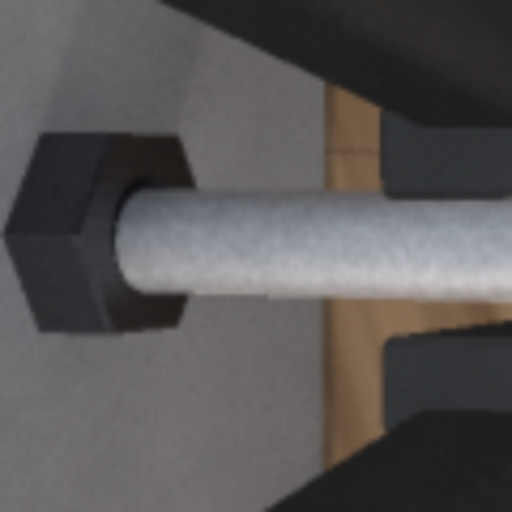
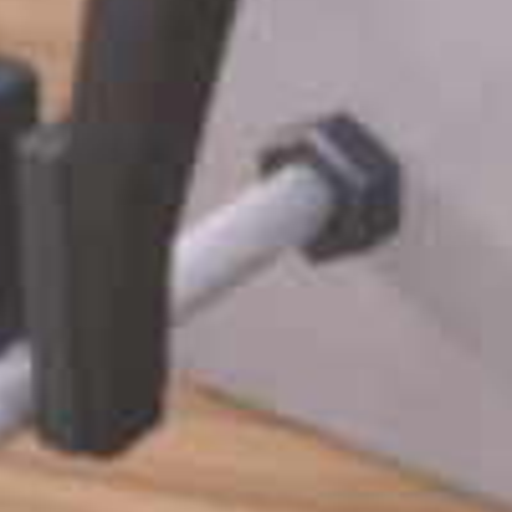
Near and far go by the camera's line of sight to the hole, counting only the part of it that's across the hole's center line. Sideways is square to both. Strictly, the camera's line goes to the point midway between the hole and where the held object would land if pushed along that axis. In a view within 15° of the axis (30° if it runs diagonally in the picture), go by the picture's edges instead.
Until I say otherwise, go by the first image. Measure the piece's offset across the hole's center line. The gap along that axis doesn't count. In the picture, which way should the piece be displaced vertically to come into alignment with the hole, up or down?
Up
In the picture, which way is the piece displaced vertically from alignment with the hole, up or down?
Down
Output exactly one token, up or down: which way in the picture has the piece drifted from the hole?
down
